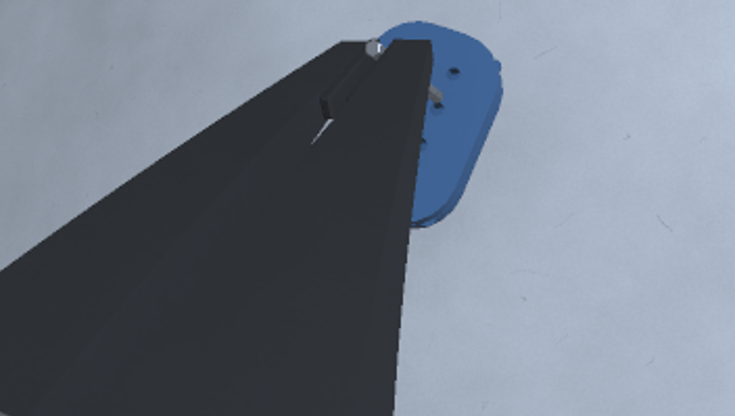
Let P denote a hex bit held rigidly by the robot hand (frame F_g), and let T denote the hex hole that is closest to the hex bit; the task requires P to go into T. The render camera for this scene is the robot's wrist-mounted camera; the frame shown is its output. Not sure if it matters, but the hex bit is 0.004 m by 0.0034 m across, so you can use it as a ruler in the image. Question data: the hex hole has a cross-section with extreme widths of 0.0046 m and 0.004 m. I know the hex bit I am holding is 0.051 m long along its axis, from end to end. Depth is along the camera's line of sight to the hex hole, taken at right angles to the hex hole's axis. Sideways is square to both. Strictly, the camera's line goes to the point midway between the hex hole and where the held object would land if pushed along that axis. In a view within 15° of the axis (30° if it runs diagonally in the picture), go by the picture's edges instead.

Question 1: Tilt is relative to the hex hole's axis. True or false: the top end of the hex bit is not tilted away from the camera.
True
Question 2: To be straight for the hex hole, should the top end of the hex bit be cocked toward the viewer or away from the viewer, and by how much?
Away from the viewer, 8°
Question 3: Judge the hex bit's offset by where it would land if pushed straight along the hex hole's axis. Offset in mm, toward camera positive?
-3 mm
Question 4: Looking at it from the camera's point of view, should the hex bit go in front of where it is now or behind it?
front
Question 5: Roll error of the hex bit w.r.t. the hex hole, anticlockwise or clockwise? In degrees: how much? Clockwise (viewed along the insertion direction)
Hard to tell from this view: somewhere between 14 deg anticlockwise and 53 deg anticlockwise. A closer look or another angle would help.
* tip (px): [437, 96]
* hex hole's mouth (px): [436, 109]
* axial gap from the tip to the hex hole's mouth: 1 mm
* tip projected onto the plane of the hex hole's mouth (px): [438, 98]
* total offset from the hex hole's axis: 3 mm
